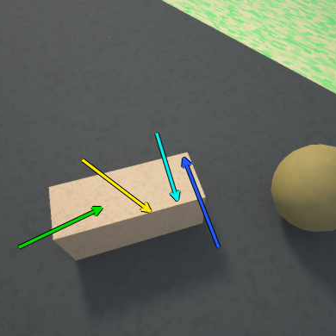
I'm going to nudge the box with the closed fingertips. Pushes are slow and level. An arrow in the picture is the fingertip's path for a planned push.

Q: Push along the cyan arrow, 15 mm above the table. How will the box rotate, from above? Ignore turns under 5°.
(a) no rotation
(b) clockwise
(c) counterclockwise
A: b
